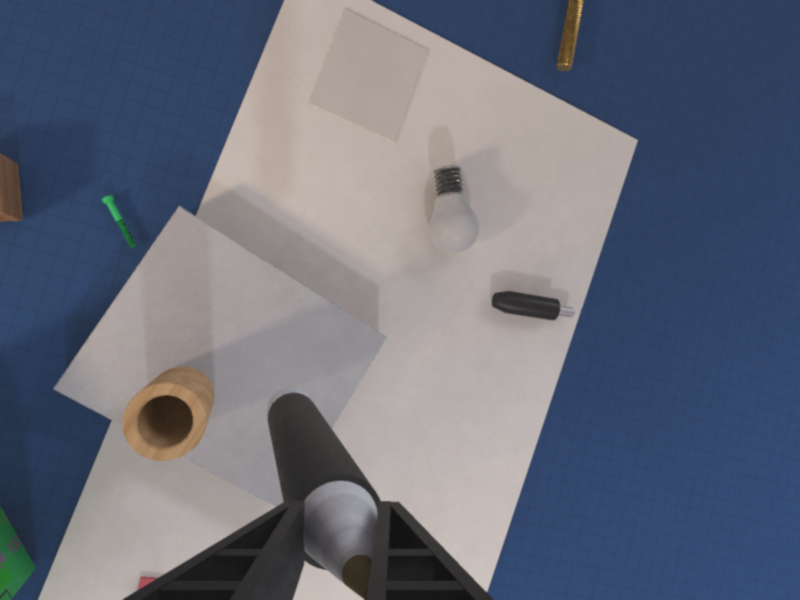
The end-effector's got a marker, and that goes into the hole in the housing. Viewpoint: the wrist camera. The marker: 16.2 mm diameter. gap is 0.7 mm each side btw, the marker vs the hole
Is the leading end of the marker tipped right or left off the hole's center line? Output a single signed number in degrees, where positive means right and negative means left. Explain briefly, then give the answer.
Leading end at (289, 410)
50 mm back along its center line: (303, 443)
If it were straight, that would be at (303, 443)
The difference has a component of 0.1 px right
At about 3.79 px/mm, that's 0.1 / 3.79 = 0.0 mm
Its tail end leans asin(0.0 / 50) = 0° that way
=> 0

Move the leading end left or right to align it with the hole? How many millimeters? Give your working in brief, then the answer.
Leading end at (289, 410), hole at (165, 421)
Gap along the axis ≈ 1.1 mm
Pushed straight in, it lands at (289, 409)
Its miss has a component of 124.4 px right
Scale that way ≈ 3.04 px/mm
Offset = 124.4 / 3.04 = 40.9 mm
=> 40.9 mm left

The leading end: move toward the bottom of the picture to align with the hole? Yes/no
yes
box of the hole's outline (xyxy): [136, 395, 192, 448]
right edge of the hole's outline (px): (193, 420)
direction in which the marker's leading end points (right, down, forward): [-0.26, 0.01, 0.97]
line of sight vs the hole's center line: 13°
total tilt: 0°
